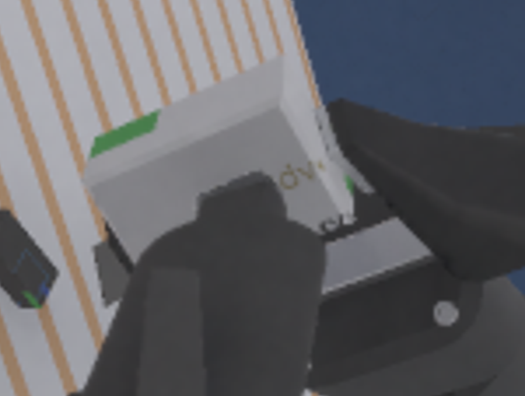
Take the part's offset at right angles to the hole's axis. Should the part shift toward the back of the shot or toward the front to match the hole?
Toward the back

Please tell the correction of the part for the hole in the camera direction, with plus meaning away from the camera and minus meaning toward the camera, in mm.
+4.0 mm

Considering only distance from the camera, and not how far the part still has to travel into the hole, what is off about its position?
It is too close to the camera

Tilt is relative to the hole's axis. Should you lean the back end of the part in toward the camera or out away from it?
toward

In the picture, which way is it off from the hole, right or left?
right

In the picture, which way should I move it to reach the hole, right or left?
left

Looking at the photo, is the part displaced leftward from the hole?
No

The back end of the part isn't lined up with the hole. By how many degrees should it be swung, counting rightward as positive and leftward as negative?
+8°

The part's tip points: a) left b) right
b

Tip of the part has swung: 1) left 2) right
2
